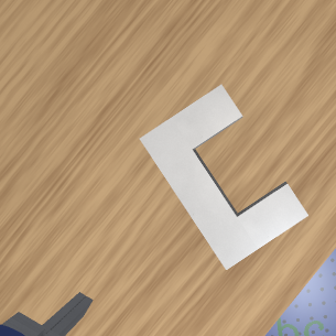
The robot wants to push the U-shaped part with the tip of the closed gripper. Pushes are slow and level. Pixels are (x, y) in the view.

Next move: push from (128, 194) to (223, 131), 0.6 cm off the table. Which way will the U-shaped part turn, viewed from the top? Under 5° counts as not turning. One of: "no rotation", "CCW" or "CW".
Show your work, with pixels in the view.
In the view, it goes mostly right.
The center of mass is at (217, 180).
The push's line passes above the center of mass.
Pushing right, above the center of mass, turns it clockwise.
Answer: CW
